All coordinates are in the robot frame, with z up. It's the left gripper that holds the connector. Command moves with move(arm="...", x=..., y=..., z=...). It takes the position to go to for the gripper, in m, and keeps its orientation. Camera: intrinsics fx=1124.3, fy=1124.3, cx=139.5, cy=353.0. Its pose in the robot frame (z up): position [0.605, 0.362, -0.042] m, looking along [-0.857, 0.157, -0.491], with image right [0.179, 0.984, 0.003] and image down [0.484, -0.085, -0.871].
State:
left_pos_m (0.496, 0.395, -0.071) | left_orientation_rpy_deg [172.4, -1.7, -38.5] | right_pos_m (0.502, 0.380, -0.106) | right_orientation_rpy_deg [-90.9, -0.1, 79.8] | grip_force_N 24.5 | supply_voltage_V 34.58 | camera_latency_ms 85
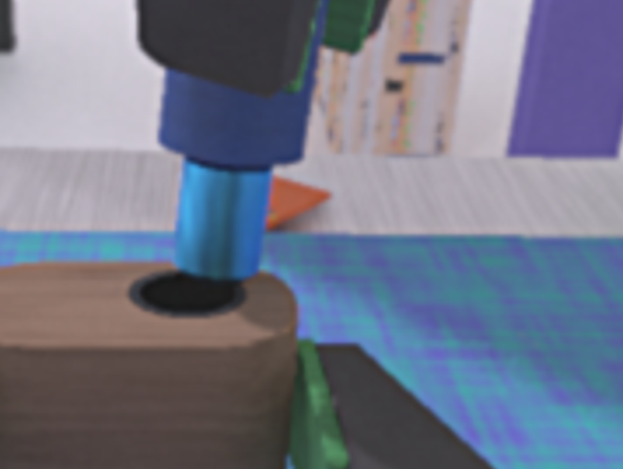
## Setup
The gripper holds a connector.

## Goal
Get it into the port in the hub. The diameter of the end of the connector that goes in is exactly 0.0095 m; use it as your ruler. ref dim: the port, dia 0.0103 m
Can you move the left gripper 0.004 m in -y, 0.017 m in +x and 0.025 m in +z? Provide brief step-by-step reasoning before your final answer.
Now at (0.496, 0.395, -0.071)
Move by (0.017, -0.004, 0.025)
x: 0.496 + 0.017 = 0.513
y: 0.395 - 0.004 = 0.391
z: -0.071 + 0.025 = -0.046
So: move(arm="left", x=0.513, y=0.391, z=-0.046)

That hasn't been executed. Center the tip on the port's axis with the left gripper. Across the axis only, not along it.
move(arm="left", x=0.499, y=0.392, z=-0.071)
